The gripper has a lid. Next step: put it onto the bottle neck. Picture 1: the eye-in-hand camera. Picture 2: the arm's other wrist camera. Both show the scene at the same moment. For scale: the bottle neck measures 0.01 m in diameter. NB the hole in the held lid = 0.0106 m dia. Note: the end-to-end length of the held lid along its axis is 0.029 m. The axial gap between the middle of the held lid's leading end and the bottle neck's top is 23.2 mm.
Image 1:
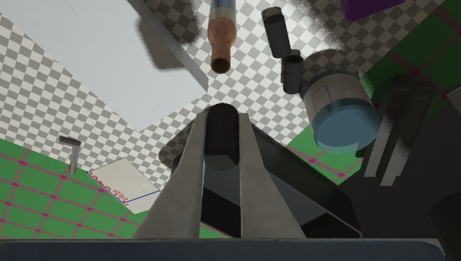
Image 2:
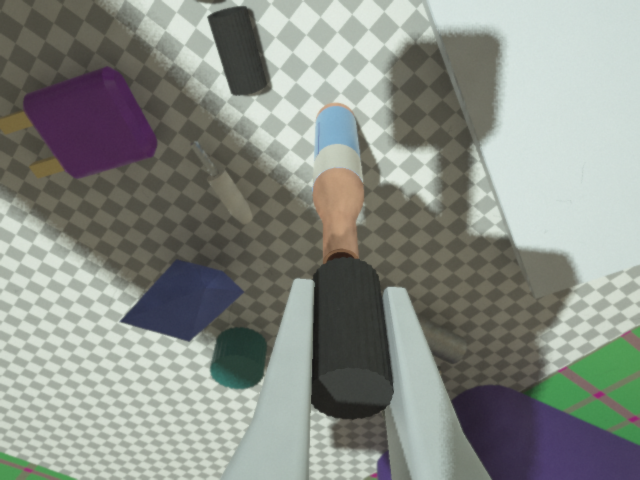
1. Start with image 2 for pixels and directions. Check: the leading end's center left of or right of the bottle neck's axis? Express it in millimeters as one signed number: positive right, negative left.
1
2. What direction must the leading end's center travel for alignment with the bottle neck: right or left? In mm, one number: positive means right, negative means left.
-1
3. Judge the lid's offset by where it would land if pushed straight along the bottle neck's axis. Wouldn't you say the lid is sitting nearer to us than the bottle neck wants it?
Yes
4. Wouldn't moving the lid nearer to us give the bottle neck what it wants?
No
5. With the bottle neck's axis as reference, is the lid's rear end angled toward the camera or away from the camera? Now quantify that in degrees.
away, 1°
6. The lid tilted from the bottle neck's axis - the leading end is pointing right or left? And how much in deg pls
0°
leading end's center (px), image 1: (222, 115)
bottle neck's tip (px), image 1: (220, 65)
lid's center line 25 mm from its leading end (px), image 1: (221, 152)
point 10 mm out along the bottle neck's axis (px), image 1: (220, 76)
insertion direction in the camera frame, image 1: [0.00, -0.66, 0.75]
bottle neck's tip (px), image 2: (341, 263)
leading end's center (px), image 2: (345, 283)
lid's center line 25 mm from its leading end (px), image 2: (349, 377)
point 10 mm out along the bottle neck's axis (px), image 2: (342, 288)
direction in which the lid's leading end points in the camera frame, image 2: [0.01, -0.61, 0.80]
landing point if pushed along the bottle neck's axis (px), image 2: (342, 223)
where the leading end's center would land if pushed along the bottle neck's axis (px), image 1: (223, 87)
